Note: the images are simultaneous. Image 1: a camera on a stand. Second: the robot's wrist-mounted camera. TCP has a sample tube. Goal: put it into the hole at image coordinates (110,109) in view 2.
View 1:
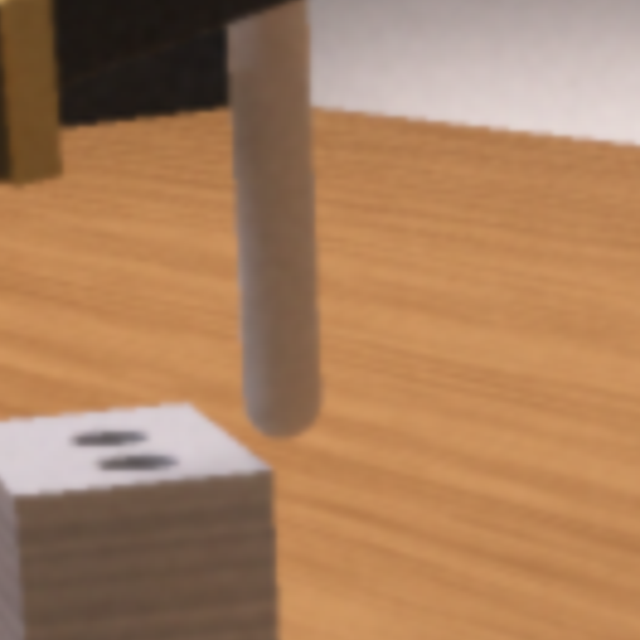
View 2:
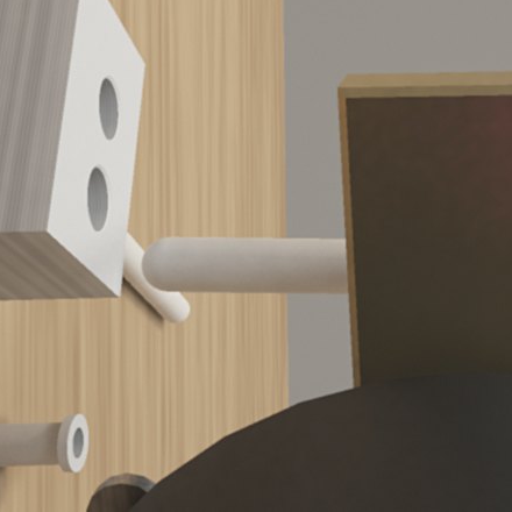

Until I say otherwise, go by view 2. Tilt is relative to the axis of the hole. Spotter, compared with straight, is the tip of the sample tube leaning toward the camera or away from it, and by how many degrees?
Away from the camera, 2°
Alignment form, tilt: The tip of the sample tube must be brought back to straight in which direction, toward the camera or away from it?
The tip must be brought back 2° toward the camera.
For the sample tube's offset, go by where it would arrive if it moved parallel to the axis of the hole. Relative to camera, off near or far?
Far
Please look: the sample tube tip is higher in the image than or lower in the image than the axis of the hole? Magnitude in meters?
0.0240 m lower
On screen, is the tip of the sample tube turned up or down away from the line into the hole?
up
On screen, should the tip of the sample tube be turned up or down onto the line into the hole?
down
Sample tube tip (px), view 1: [284, 437]
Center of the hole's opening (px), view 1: [110, 437]
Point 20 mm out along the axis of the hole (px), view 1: [100, 264]
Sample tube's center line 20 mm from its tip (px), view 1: [277, 259]
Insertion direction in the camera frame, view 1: [0.05, 0.94, 0.33]
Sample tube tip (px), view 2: [143, 264]
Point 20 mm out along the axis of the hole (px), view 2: [243, 106]
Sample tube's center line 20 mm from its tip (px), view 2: [269, 265]
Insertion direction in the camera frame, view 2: [-1.00, 0.02, -0.02]
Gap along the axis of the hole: 0.0020 m
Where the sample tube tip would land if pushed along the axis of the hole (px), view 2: [130, 264]
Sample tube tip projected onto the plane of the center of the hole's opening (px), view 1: [285, 455]
